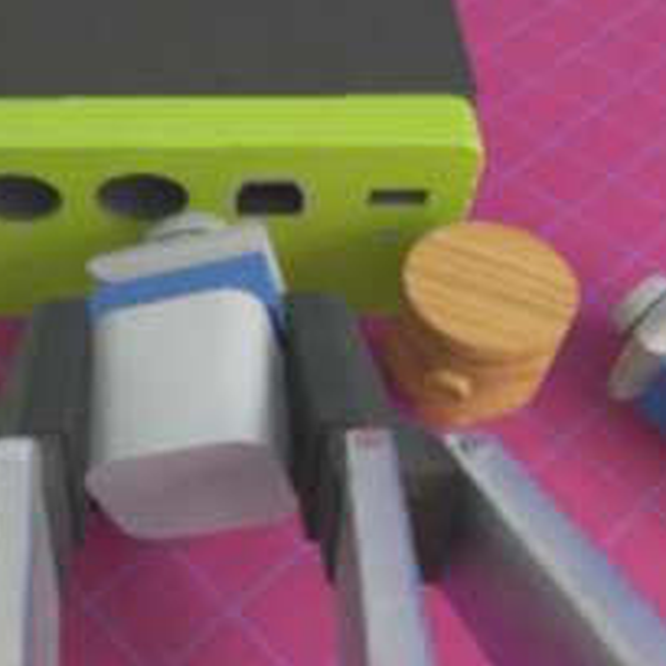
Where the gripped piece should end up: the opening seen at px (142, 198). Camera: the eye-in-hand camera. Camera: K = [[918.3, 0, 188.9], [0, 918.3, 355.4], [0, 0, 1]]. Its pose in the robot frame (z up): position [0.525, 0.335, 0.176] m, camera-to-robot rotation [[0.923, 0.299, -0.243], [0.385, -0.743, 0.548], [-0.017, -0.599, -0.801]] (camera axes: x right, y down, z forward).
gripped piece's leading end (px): (186, 234)
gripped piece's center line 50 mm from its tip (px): (192, 439)
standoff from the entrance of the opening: 6.4 mm
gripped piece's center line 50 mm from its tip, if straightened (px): (182, 437)
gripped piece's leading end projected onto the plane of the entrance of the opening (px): (187, 212)
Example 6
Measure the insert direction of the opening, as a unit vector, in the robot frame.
[-0.37, 0.93, 0.00]
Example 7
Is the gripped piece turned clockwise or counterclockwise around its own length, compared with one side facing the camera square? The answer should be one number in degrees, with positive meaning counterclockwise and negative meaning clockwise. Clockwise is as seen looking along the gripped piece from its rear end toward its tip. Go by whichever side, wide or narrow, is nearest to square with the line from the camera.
16
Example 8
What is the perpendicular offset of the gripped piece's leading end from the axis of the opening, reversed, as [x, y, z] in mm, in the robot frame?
[-8.7, -3.5, 4.2]
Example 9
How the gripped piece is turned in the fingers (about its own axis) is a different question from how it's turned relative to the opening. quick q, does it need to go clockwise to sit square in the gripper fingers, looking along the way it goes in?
yes
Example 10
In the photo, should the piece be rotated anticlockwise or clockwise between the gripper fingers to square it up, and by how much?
It should be rotated 16° clockwise between the fingers.
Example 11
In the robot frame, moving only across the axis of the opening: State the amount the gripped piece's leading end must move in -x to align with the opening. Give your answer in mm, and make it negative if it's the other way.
8.7
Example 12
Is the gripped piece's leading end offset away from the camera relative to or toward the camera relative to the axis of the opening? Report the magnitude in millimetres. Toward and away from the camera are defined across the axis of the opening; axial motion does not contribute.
away, 3.5 mm
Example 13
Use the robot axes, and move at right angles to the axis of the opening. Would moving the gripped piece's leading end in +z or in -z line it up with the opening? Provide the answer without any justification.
+z
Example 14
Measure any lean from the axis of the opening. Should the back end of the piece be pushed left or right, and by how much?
Left, 2°
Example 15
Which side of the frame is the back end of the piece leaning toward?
Right
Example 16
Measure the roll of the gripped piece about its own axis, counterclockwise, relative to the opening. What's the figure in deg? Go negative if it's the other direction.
16
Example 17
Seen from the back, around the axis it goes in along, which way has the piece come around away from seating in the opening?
Counterclockwise
